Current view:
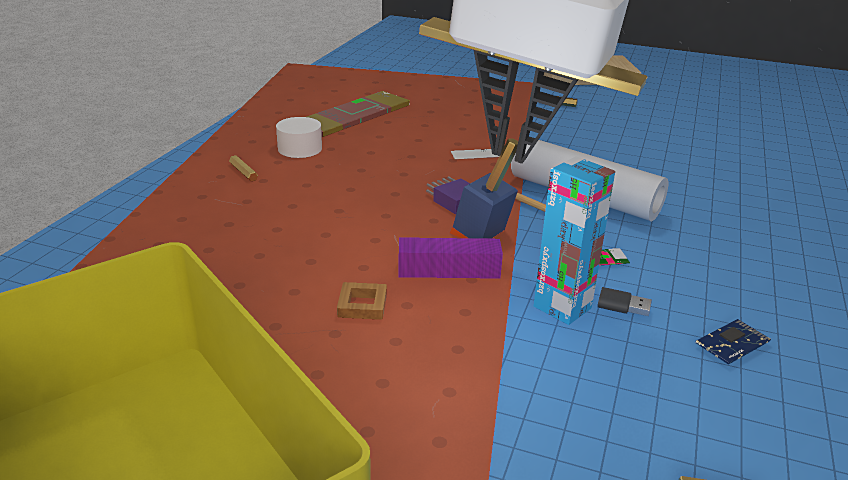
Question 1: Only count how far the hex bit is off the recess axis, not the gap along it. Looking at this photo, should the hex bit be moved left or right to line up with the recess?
It should be moved left.

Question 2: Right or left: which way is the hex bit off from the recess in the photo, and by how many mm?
Right, 2.0 mm

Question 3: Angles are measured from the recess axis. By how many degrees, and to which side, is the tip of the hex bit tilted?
8° to the left

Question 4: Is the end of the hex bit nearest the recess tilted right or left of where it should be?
left

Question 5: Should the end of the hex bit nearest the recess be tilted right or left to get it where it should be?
right

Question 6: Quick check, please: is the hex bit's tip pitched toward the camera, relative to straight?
Yes

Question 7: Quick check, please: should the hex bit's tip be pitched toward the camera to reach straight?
No

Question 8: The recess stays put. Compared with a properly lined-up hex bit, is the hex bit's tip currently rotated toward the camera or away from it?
The tip is rotated 4° toward the camera.
